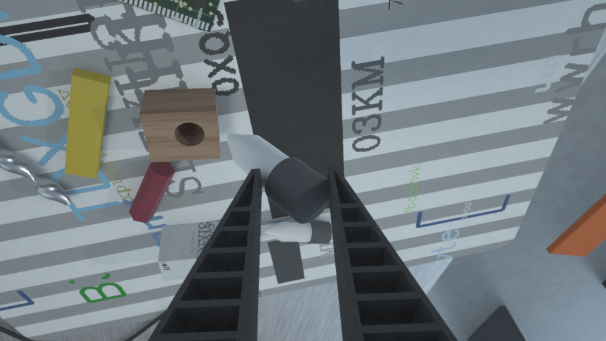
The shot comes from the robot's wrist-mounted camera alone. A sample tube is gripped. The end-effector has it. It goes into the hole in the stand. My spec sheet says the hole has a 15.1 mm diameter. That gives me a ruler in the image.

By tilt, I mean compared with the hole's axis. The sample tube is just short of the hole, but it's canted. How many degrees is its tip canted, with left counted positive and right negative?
+31°

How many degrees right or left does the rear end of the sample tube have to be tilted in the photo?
31° left.

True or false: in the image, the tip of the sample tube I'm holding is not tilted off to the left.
False

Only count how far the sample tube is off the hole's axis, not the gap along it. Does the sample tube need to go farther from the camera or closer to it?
Farther from the camera, by 33.1 mm.

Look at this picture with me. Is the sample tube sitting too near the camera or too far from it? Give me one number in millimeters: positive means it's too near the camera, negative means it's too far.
+33.1 mm

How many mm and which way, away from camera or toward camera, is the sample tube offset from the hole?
33.1 mm toward the camera.

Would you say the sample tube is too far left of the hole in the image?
No

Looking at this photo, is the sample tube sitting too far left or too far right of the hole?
It's sitting too far right.

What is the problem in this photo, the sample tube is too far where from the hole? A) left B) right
B

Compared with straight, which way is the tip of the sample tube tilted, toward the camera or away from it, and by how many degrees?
Away from the camera, 8°
